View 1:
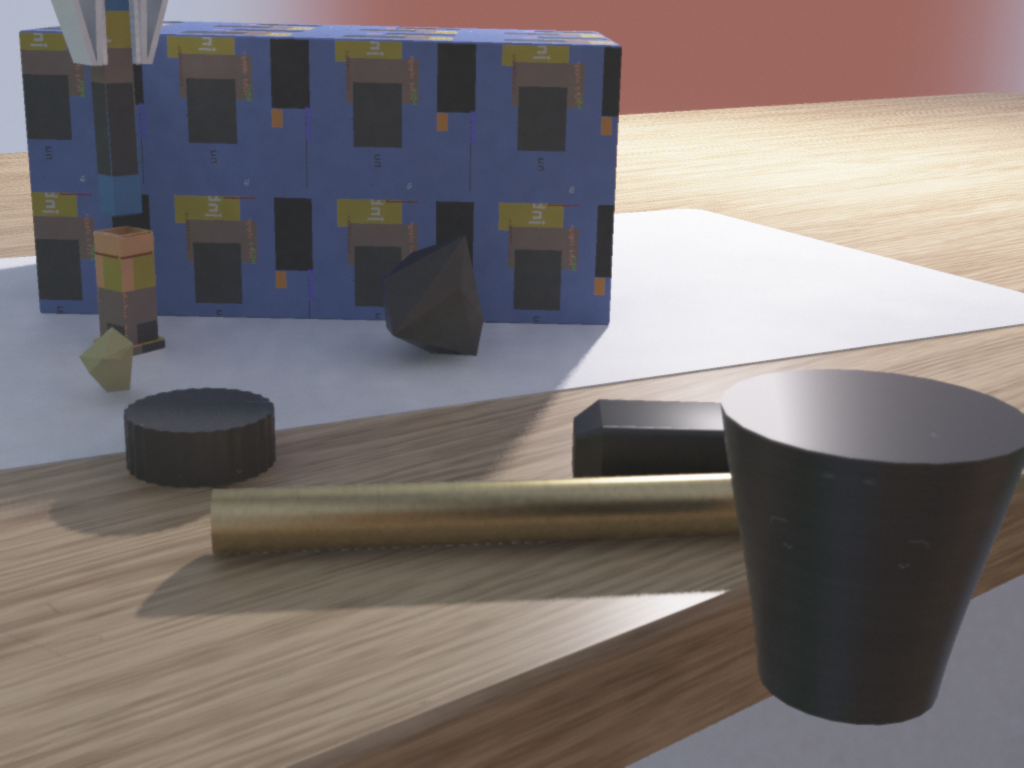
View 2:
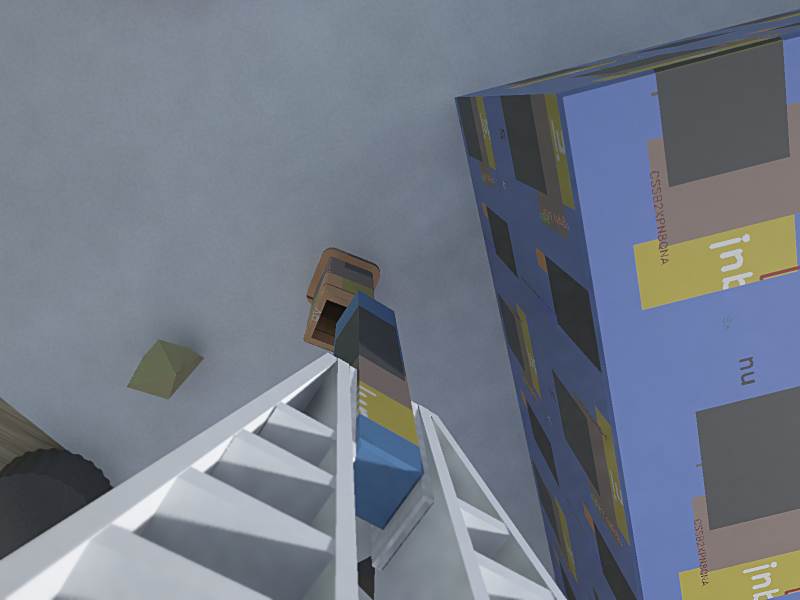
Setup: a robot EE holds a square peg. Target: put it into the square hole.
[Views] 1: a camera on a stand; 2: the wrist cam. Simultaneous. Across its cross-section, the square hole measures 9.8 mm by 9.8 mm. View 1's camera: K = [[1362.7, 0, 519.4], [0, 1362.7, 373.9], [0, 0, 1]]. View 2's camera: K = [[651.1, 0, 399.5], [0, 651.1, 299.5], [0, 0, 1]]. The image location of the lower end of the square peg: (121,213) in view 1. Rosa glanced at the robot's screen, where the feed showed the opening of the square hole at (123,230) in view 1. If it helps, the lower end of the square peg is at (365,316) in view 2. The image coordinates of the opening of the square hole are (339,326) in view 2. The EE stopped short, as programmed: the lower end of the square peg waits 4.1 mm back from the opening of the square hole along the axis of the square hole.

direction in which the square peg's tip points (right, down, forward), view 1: [-0.01, 0.96, 0.27]
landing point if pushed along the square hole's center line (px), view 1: (122,227)
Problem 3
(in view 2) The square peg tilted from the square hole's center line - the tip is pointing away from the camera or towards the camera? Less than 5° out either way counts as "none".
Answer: none
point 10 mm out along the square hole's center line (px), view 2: (337,342)
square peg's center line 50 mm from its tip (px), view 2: (369,419)
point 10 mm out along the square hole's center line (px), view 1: (121,198)
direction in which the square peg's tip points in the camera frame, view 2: [-0.06, -0.28, 0.96]
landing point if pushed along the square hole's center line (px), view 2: (365,311)
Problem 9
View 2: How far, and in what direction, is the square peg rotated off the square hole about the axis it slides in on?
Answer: 10 degrees clockwise
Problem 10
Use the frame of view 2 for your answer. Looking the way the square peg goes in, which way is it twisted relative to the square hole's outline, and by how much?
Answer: Clockwise, 10°
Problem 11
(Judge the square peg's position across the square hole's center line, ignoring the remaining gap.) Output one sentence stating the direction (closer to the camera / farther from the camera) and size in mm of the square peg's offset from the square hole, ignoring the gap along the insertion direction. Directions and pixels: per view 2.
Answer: The square peg is 4 mm closer to the camera.
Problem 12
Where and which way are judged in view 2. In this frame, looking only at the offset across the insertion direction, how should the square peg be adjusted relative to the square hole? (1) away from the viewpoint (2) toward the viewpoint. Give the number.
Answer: 1
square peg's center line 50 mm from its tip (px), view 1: (110,48)
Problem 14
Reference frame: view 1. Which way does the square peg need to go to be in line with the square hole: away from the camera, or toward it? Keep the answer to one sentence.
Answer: It needs to go toward the camera.
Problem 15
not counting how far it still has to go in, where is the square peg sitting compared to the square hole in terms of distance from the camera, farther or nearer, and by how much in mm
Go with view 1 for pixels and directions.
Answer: farther, 7 mm
